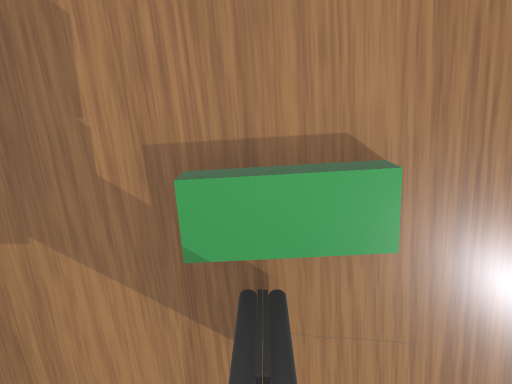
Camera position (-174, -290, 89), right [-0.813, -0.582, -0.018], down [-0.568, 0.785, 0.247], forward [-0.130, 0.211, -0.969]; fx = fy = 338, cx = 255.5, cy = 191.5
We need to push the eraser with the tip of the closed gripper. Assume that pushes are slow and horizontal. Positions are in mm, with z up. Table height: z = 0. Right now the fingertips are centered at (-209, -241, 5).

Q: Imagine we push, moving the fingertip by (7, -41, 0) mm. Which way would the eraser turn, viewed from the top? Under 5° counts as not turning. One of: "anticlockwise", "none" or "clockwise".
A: anticlockwise
